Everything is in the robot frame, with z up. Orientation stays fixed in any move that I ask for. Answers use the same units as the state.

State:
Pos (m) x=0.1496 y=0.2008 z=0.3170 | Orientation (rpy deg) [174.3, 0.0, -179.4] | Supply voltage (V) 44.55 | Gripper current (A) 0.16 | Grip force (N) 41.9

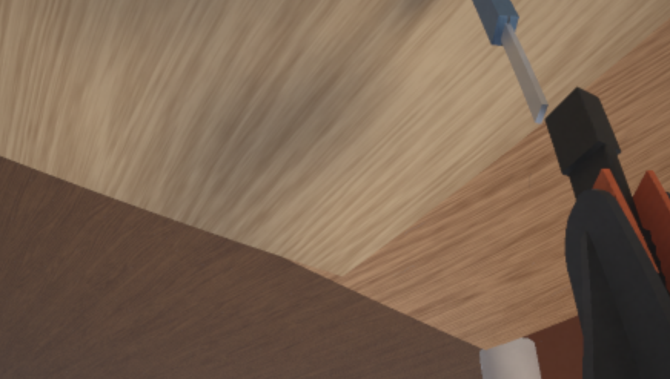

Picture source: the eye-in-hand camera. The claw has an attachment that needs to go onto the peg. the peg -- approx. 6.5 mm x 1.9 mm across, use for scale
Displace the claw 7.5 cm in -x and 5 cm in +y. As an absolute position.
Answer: x=0.0746 y=0.2508 z=0.3170

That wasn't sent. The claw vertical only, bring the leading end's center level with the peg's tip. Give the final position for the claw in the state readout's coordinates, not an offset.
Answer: x=0.1496 y=0.2008 z=0.3152
